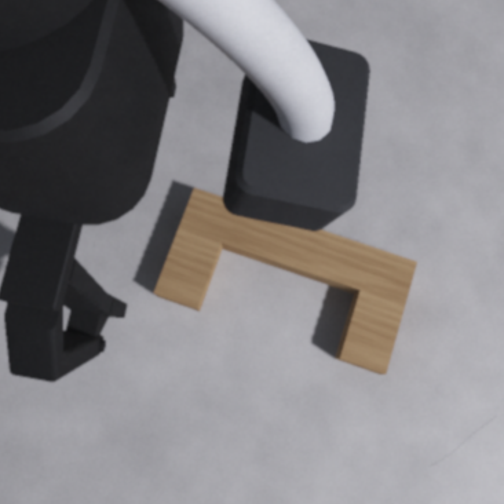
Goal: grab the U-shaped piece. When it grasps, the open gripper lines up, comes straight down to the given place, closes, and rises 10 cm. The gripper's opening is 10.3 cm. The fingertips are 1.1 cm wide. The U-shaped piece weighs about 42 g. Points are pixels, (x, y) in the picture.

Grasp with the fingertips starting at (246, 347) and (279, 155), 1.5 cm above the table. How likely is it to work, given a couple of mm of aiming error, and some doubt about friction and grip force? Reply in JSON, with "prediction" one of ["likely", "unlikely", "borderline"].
{"prediction": "borderline"}
